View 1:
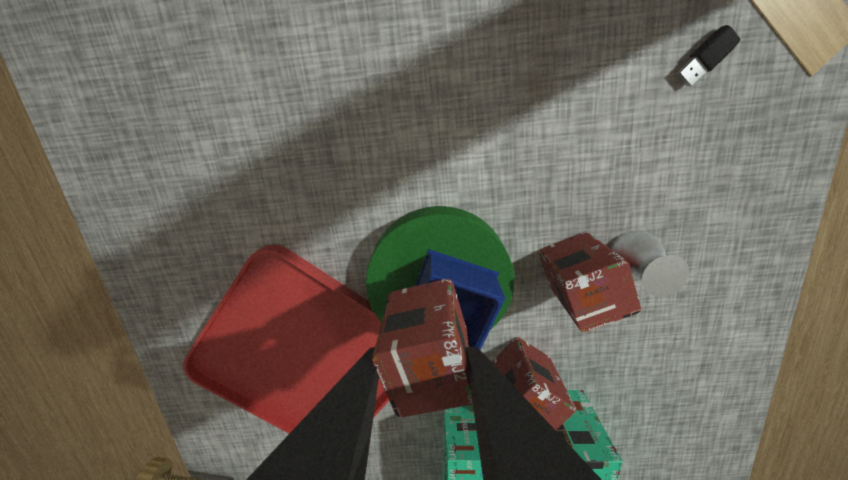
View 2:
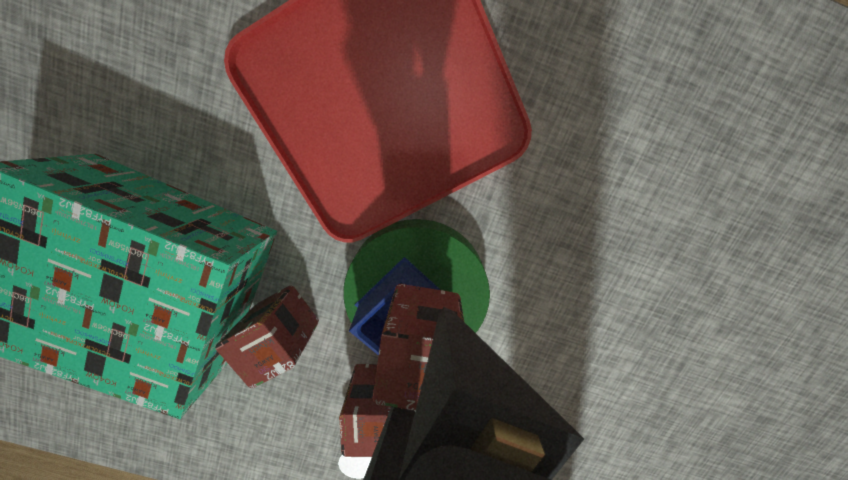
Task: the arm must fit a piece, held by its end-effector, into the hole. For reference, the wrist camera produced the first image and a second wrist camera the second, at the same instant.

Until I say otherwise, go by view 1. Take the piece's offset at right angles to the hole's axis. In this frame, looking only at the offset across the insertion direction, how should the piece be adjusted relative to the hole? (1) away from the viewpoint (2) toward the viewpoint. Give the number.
1

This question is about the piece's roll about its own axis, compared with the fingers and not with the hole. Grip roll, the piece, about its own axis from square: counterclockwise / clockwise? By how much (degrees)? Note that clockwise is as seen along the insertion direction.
16.4 degrees counterclockwise

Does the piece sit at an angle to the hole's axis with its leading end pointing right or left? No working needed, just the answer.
right

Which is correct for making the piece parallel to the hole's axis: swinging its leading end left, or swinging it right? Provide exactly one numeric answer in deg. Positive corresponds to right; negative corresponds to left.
-2.0

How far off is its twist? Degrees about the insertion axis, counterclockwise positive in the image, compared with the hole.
+35.7

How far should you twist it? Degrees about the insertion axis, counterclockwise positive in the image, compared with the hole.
-35.7

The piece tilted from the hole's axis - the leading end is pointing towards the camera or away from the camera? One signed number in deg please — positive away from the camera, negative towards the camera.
-2.3

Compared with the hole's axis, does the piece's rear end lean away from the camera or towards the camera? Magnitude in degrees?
2.3 degrees away
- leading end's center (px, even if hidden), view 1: (428, 312)
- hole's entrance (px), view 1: (454, 319)
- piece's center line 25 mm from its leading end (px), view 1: (426, 338)
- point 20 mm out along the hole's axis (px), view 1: (456, 338)
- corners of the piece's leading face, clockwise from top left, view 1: (387, 293), (450, 278), (466, 331), (407, 344)
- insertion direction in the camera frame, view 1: [0.01, -0.33, 0.94]
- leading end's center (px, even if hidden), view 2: (423, 317)
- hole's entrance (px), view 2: (402, 331)
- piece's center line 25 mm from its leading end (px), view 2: (421, 339)
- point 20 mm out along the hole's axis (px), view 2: (400, 350)
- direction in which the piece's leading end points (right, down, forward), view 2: [0.03, -0.26, 0.97]
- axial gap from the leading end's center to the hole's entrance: 4.0 mm
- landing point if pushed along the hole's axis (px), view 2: (423, 314)
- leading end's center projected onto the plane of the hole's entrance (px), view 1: (428, 309)

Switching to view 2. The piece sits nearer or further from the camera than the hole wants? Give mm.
Nearer, 12.7 mm.

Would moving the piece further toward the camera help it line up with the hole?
No
